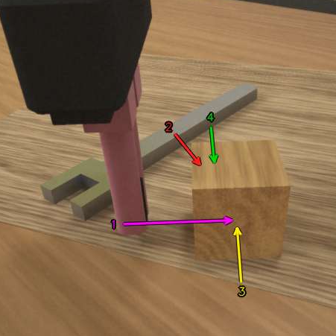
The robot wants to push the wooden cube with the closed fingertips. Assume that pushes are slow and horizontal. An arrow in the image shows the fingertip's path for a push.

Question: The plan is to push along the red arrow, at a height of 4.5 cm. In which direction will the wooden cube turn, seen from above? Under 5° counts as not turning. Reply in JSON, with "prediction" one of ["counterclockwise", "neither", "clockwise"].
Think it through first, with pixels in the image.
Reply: The push goes from (175, 134) to (199, 164).
In the image, it goes mostly down.
The center of mass is at (235, 199). Projected to the push's height, it's at (236, 171).
The push's line passes left of the center of mass.
Pushing down, left of the center of mass, turns it counterclockwise.
Answer: {"prediction": "counterclockwise"}
